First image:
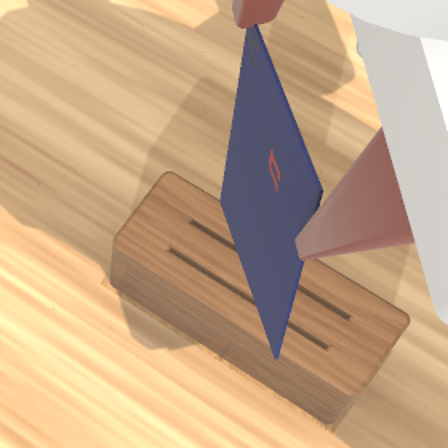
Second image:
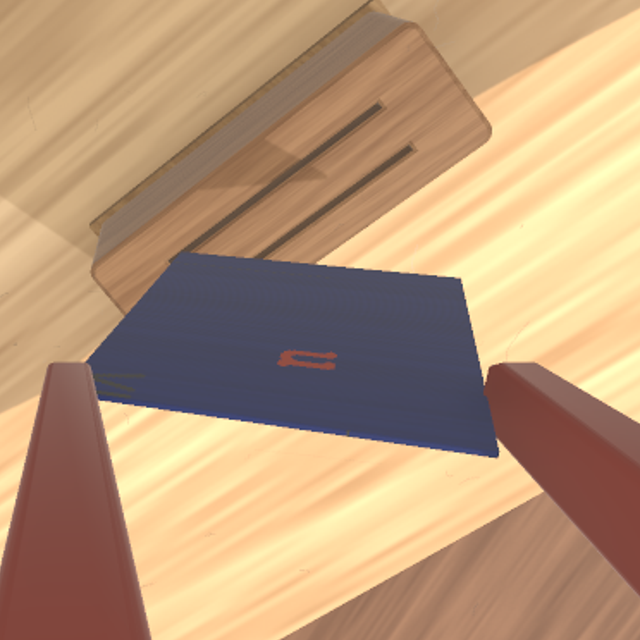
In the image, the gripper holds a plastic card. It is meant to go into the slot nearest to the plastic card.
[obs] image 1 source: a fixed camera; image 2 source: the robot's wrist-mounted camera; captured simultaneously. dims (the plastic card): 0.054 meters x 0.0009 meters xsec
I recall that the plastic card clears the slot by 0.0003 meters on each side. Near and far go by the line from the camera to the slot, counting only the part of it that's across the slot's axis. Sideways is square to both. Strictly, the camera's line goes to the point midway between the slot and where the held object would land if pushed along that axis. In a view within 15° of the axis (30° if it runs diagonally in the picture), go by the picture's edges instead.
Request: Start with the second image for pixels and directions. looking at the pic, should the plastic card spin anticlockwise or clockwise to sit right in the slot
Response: anticlockwise

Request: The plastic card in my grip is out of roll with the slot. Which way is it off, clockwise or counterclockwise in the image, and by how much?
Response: Clockwise, by 41°.

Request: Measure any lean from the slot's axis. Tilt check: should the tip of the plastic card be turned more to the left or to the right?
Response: left

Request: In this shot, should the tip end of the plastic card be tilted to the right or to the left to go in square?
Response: It should be tilted to the left.

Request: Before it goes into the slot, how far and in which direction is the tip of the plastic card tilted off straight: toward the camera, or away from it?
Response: 8° away from the camera

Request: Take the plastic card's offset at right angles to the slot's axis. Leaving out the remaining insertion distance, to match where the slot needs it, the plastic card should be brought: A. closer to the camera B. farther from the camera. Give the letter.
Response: A

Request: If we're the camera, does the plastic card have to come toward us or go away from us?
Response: toward us
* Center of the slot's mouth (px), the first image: (247, 296)
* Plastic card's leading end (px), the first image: (247, 278)
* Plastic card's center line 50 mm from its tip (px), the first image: (267, 182)
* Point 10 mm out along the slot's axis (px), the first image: (251, 286)
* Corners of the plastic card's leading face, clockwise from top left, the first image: (220, 205), (223, 205), (276, 354), (273, 355)
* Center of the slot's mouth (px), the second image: (301, 227)
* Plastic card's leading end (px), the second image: (315, 266)
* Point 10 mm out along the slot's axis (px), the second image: (306, 239)
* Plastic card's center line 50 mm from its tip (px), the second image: (291, 338)
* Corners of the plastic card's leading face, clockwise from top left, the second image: (188, 252), (453, 276), (452, 281), (187, 256)
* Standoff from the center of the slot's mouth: 2.14 cm
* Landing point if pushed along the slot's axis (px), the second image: (302, 238)
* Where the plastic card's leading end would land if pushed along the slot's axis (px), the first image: (239, 299)

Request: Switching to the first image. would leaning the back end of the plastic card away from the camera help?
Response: no

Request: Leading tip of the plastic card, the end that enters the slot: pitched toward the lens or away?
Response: Toward the lens

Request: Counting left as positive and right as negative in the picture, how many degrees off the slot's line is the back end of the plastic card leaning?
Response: 5°

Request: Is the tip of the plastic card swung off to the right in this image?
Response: Yes.
